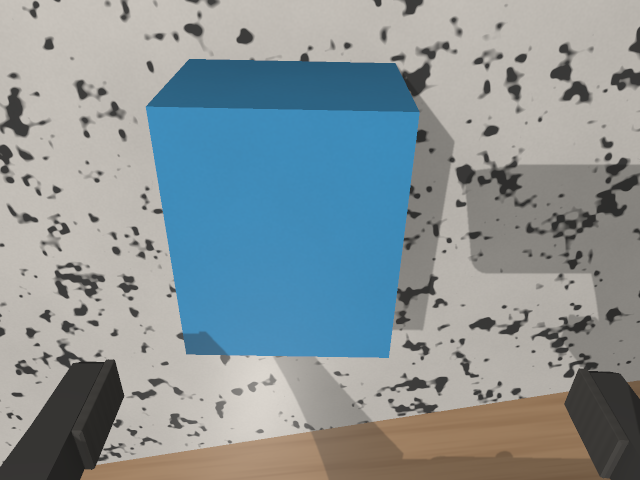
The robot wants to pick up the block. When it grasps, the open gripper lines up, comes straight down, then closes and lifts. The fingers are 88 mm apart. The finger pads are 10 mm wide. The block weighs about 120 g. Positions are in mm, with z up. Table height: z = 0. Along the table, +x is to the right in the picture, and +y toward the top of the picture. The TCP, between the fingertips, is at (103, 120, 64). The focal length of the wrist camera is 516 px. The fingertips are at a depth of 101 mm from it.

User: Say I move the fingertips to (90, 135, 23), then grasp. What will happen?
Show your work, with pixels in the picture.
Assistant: Open fingertips: (111, 208) and (467, 215)
Their height above the table: 23 mm
Way in: clear.
The fingers overlap it by 15 mm from their tips.
Width at the pads: 51 mm
Once gripped, the pads press on it head-on.
Weight: about 120 g
Center of mass: (290, 210), 2 mm horizontally from the middle of where it's gripped
The pads can hold that.
Answer: It's held firmly, and lifts cleanly.
